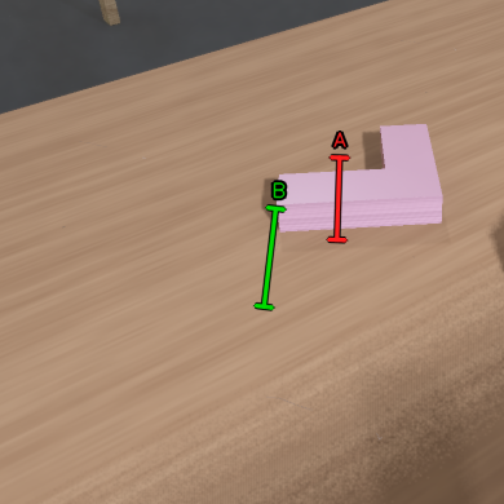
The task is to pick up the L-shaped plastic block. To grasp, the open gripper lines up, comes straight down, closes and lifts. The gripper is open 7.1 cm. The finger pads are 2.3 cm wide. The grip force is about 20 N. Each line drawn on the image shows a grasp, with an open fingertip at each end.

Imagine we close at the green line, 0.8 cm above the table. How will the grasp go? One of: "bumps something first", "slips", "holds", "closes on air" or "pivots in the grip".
bumps something first
